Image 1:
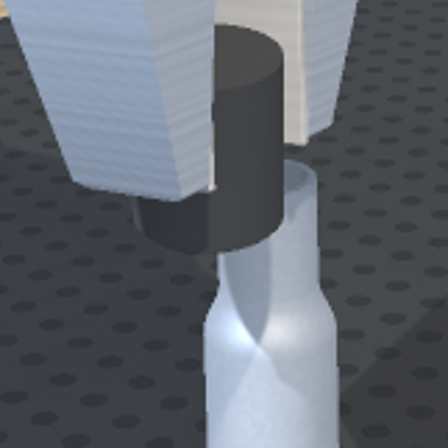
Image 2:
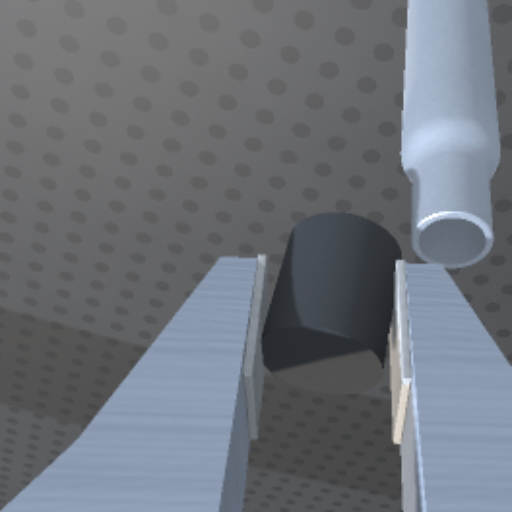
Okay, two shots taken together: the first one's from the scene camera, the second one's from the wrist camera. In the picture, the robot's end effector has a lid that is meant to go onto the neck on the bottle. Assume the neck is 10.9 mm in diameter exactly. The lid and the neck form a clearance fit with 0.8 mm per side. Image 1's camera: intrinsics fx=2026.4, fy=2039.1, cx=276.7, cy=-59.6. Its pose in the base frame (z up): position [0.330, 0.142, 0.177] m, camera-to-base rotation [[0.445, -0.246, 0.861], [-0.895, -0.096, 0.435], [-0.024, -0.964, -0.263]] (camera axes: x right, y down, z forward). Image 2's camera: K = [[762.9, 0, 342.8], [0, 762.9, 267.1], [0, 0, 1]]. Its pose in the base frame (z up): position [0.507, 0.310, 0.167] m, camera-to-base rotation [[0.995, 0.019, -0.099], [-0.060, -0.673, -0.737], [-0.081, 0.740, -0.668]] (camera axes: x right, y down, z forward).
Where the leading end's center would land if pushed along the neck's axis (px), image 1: (209, 225)
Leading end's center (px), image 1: (208, 215)
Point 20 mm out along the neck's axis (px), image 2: (454, 365)
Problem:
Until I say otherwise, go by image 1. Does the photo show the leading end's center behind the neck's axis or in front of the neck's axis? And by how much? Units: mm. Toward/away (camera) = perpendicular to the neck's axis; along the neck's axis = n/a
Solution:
13 mm in front
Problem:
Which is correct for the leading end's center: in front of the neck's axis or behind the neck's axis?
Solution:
In front
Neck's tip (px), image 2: (452, 241)
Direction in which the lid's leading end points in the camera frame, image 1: [0.01, 0.93, 0.38]
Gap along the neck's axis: 1 mm
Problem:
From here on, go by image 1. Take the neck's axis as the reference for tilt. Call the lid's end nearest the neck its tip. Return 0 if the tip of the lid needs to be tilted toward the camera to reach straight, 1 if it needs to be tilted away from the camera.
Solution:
0
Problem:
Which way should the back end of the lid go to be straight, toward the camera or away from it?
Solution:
Away from the camera, by 7°.
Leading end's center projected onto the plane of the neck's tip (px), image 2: (346, 243)
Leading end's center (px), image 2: (345, 249)
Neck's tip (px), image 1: (266, 176)
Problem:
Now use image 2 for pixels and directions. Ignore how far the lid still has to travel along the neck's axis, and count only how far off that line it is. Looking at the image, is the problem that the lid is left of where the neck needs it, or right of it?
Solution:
It's left of it.
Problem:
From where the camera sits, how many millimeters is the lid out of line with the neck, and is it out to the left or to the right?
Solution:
14 mm, to the left
